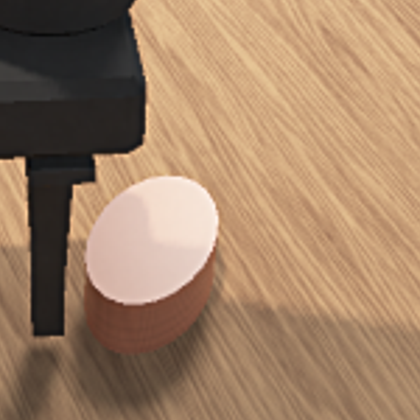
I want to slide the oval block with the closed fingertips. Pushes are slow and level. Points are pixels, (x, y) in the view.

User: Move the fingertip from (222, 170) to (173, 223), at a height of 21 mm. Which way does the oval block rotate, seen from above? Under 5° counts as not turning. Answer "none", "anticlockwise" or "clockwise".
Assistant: none
